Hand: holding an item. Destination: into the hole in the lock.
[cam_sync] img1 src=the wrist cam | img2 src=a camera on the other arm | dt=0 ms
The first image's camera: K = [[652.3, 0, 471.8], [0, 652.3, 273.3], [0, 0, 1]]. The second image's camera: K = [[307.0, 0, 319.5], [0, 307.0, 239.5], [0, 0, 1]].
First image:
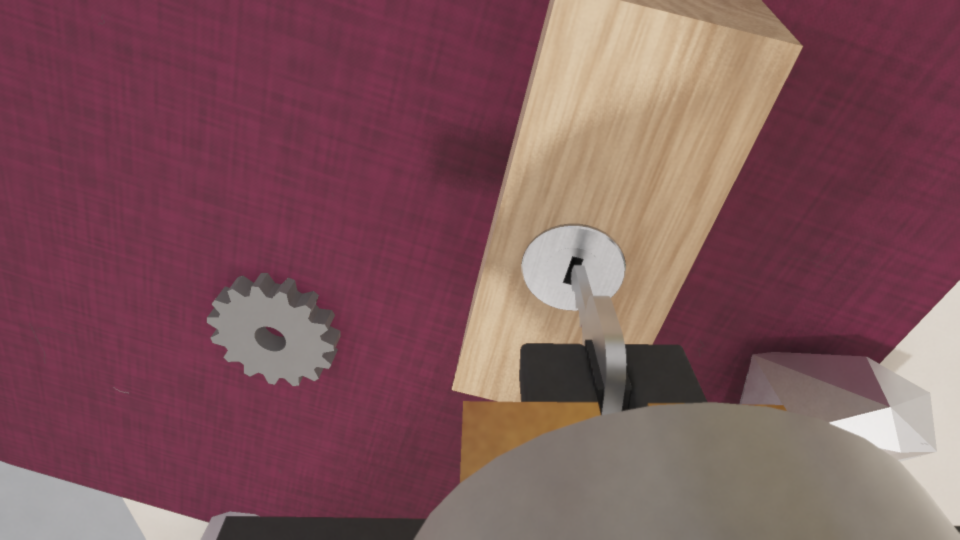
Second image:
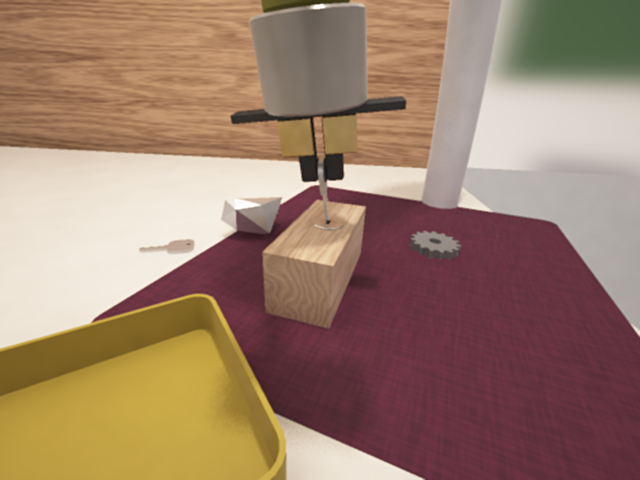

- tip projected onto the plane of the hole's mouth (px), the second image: [327, 222]
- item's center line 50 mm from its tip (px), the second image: [321, 162]
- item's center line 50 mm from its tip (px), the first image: [609, 403]
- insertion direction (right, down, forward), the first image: [0.14, -0.58, 0.80]

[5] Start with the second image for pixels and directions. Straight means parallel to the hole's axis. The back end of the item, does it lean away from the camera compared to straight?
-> No

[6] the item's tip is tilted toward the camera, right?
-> no
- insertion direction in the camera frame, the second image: [-0.04, 0.90, 0.44]
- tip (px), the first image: [576, 274]
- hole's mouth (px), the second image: [328, 222]
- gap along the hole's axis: 1.5 mm
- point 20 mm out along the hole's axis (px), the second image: [329, 199]

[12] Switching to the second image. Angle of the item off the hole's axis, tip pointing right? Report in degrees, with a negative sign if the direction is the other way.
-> +7.6
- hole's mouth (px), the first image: [572, 271]

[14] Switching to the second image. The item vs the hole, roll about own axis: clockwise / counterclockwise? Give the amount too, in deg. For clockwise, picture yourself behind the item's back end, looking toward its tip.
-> counterclockwise, 11.8°

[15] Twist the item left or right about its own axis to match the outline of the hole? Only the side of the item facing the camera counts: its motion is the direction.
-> left
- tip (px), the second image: [327, 220]
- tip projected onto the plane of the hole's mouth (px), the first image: [576, 271]
